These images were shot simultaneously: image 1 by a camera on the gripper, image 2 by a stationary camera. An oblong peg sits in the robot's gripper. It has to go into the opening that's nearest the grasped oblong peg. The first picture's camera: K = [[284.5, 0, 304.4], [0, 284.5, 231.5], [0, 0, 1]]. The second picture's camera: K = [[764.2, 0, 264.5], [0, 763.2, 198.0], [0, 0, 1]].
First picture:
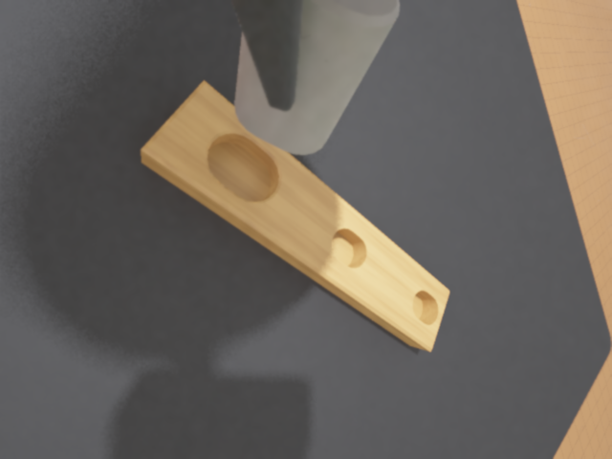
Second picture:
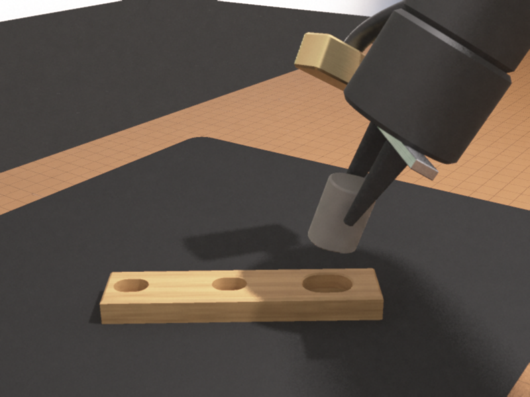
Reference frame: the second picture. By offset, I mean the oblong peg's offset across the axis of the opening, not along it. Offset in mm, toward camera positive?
6.2 mm
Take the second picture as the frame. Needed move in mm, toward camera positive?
-6.2 mm
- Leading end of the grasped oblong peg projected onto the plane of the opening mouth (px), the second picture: (330, 287)
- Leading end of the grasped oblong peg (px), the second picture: (331, 241)
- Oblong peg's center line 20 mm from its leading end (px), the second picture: (342, 215)
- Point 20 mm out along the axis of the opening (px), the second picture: (328, 254)
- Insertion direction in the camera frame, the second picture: [0.01, 0.92, 0.39]
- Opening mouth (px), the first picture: (246, 167)
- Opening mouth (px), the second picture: (327, 282)
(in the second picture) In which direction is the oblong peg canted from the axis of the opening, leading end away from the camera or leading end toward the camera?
Away
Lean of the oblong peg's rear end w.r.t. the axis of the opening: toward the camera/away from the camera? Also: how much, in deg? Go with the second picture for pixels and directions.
5 deg toward
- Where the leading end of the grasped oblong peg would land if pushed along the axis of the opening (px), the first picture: (251, 154)
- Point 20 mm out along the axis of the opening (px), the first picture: (262, 150)
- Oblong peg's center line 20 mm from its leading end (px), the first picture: (299, 68)
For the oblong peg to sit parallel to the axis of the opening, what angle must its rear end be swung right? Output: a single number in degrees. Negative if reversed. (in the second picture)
-17
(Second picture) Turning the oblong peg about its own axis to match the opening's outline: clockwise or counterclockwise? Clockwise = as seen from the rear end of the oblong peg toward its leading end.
Clockwise
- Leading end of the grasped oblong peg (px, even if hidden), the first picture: (282, 121)
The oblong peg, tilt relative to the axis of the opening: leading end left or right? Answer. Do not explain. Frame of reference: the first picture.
Right
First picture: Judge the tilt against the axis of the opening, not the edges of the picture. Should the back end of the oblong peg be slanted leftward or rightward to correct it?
It should be slanted rightward.
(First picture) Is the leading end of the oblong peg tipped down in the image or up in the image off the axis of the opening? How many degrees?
14 deg down
